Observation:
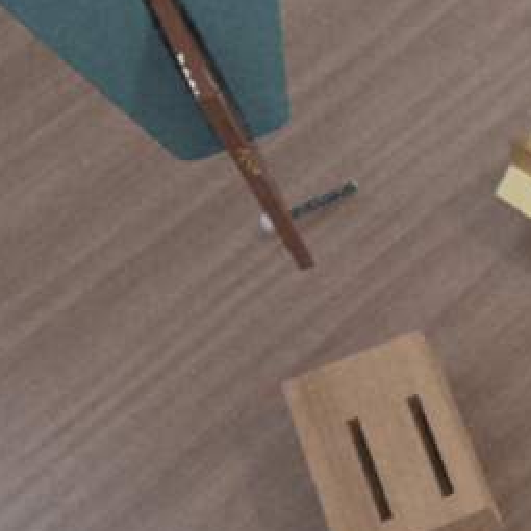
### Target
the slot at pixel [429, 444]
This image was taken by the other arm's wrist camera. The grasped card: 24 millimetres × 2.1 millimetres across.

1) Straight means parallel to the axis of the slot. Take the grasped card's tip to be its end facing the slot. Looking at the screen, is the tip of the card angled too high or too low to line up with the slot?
Too low
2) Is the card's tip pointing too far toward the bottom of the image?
Yes
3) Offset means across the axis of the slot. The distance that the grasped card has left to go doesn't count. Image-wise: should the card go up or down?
Down
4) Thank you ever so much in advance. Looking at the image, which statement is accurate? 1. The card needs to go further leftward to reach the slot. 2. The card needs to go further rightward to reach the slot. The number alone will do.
2
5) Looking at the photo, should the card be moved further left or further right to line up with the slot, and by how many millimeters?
Further right, 1.9 mm
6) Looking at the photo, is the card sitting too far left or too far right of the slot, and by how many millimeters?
Too far left, 1.9 mm
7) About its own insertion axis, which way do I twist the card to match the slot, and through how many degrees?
Clockwise, through 5 degrees.
